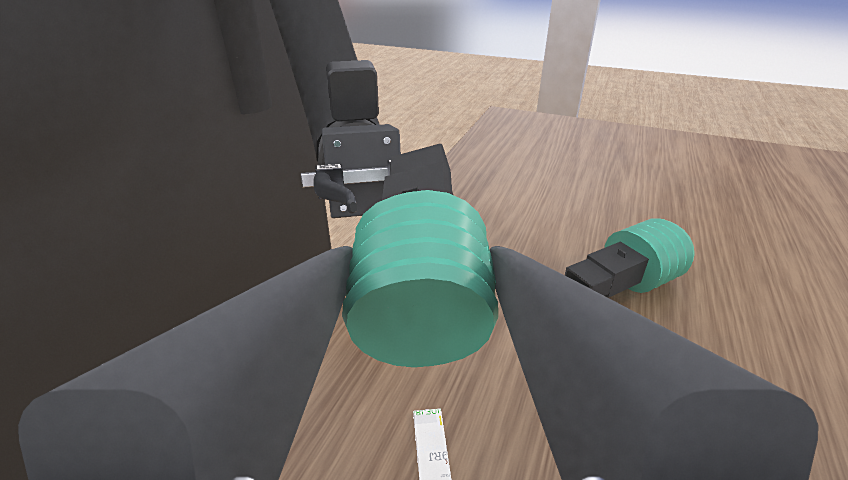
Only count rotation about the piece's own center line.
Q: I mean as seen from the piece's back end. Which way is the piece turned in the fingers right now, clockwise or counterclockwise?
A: counterclockwise
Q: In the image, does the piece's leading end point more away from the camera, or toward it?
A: away
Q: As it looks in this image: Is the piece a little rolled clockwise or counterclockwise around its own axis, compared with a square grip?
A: counterclockwise
